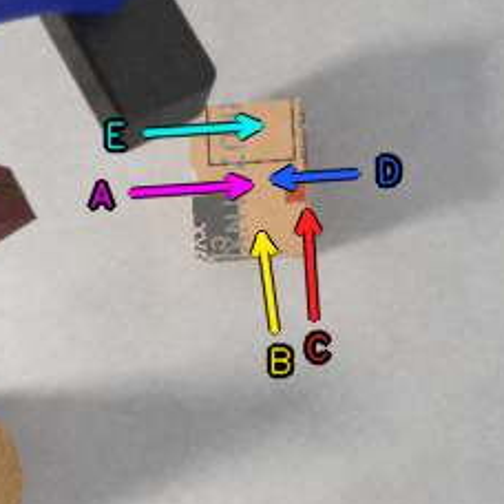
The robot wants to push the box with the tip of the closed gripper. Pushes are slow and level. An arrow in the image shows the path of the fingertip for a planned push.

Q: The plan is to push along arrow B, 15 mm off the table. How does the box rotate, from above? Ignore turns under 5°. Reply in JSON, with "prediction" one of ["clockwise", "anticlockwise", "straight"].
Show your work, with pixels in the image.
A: The push goes from (274, 330) to (261, 235).
In the image, it goes mostly up.
The center of mass is at (253, 183).
The push's line passes through the center of mass.
Pushing up, through the center of mass, slides it with almost no turn.
Answer: {"prediction": "straight"}
